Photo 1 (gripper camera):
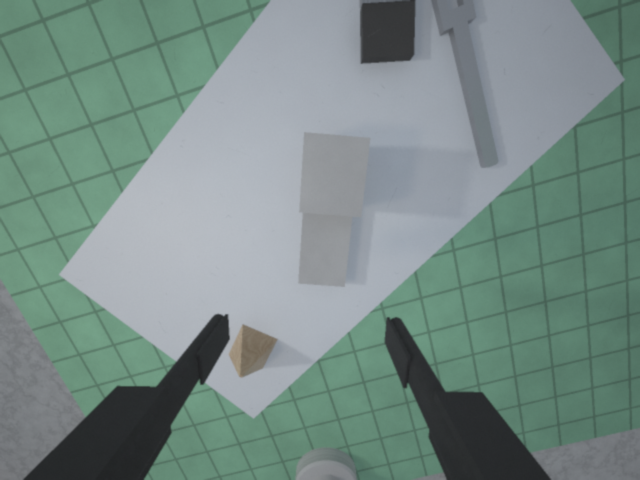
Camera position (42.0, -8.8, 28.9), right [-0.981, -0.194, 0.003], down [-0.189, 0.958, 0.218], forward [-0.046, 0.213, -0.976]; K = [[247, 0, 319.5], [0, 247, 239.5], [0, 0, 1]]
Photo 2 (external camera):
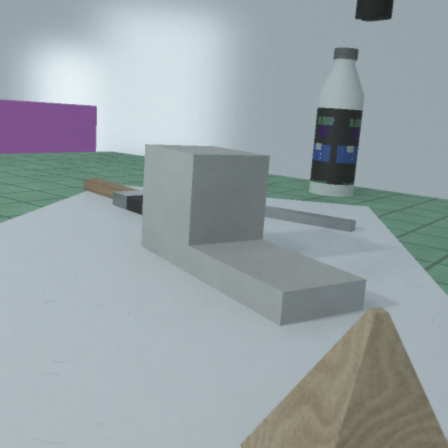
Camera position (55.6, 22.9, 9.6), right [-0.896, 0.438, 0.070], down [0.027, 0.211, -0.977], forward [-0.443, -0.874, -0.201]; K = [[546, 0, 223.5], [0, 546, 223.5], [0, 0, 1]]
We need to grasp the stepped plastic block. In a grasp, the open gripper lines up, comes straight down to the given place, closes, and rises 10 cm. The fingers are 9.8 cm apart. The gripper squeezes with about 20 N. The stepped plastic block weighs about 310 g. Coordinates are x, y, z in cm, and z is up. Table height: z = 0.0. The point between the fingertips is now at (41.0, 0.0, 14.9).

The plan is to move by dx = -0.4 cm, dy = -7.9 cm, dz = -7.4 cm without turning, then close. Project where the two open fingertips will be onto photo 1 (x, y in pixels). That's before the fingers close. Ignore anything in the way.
(275, 197) and (390, 200)

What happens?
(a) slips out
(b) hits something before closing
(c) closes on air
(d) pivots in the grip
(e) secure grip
c
